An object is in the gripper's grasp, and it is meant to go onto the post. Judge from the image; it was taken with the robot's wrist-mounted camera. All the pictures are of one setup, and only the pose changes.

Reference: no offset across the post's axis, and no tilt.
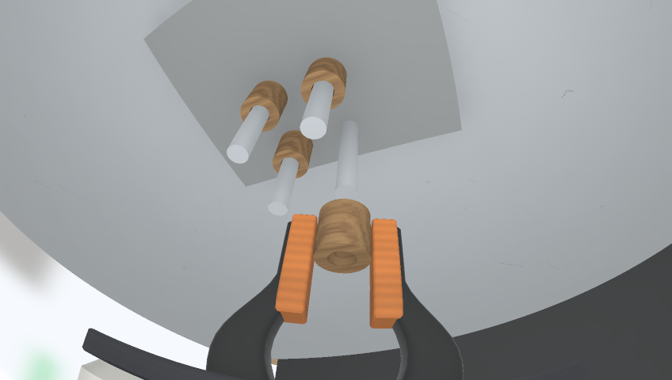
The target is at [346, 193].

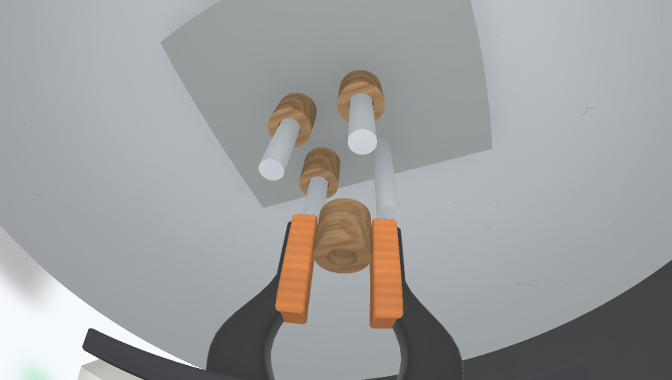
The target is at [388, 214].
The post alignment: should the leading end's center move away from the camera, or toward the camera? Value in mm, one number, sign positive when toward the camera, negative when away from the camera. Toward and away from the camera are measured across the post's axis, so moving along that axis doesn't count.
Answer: 0.2
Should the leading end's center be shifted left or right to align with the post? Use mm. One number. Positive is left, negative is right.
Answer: -12.8
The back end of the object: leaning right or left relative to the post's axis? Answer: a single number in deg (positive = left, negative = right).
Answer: 1
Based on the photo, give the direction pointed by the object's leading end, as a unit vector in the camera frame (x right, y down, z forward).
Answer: [0.07, -0.64, 0.76]

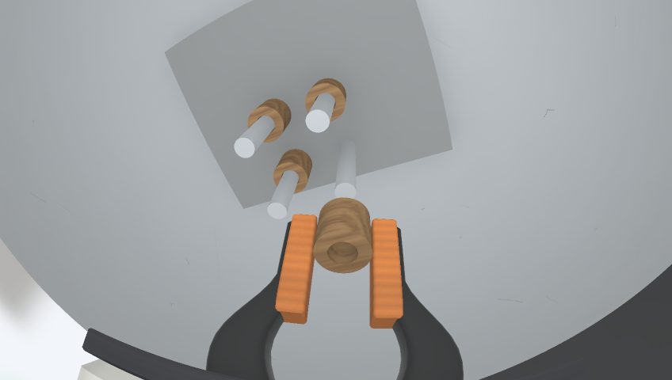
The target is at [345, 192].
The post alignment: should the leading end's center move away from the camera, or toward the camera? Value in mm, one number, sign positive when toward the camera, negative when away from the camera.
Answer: 1.9
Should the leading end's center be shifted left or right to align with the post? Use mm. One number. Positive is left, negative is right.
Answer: 0.2
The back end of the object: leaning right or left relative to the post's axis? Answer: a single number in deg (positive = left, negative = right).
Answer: 0
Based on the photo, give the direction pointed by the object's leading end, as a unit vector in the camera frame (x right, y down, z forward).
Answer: [0.05, -0.52, 0.85]

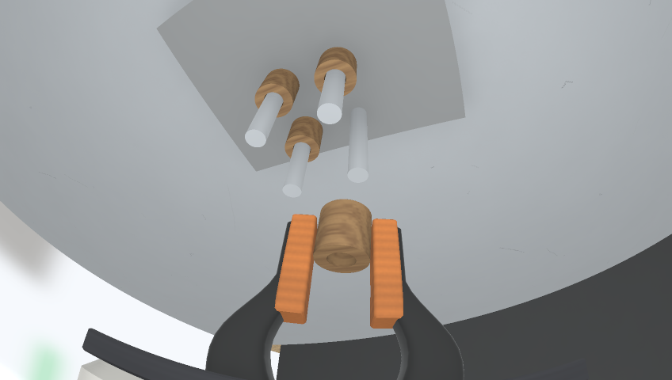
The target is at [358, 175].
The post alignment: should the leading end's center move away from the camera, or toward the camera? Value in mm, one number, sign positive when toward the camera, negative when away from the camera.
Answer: -0.4
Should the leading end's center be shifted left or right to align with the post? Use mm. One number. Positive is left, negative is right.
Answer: -3.3
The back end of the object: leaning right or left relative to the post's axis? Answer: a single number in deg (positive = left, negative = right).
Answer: 2
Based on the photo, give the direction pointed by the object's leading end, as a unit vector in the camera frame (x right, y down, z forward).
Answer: [0.10, -0.73, 0.67]

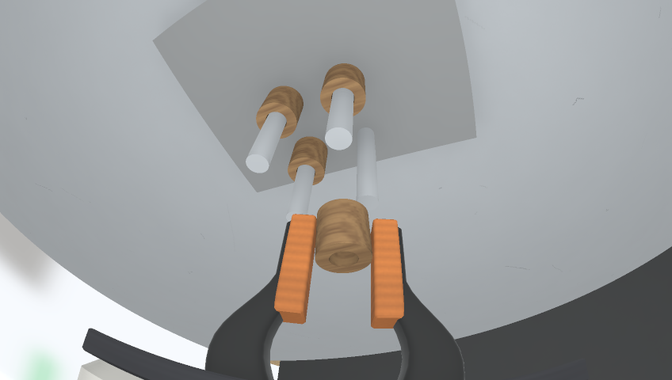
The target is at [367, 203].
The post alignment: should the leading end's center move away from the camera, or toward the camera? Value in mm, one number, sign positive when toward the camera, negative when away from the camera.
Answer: -1.6
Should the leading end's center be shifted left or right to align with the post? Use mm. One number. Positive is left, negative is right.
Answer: -7.4
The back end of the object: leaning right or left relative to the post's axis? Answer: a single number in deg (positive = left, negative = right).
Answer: -4
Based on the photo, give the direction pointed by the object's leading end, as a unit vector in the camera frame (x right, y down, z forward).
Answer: [-0.01, -0.71, 0.71]

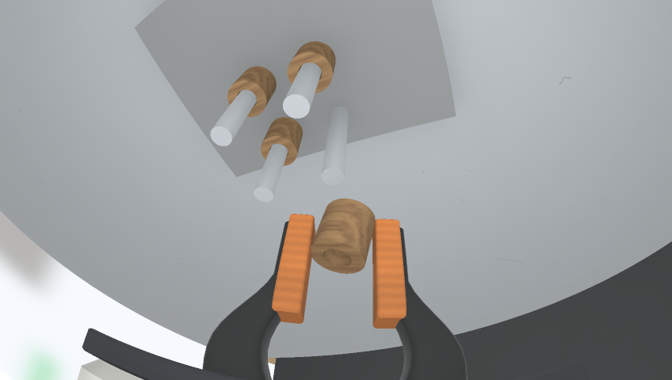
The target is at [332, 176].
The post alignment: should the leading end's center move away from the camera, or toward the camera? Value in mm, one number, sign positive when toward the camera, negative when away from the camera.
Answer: 6.0
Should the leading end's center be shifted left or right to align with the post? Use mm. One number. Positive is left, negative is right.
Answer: 6.0
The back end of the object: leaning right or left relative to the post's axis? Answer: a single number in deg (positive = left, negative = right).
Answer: 11
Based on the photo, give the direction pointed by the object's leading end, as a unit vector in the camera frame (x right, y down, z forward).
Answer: [0.26, -0.67, 0.70]

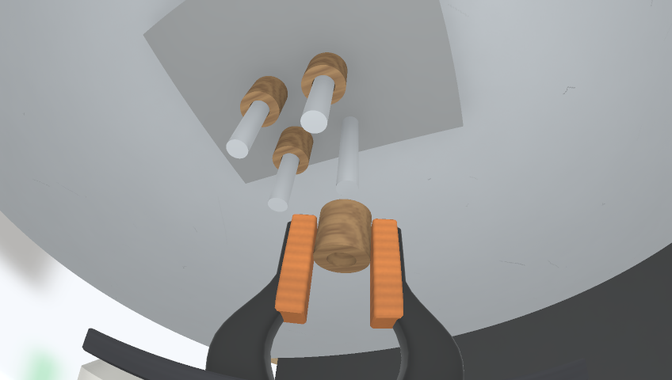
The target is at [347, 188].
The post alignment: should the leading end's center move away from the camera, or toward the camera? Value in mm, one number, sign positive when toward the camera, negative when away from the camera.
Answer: 1.7
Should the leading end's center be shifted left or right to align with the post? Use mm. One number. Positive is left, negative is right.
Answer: 0.1
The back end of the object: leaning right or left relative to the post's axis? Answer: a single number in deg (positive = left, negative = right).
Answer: 2
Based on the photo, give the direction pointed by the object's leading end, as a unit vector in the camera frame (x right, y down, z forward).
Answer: [0.09, -0.73, 0.68]

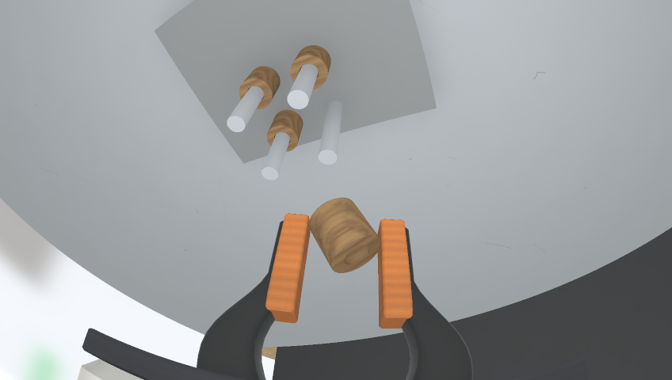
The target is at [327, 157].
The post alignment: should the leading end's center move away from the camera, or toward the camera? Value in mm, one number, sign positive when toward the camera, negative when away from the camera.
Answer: -1.4
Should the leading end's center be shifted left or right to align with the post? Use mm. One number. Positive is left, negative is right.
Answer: 3.7
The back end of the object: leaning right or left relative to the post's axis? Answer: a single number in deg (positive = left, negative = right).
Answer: -30
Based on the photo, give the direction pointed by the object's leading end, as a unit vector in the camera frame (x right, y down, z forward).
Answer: [-0.45, -0.63, 0.63]
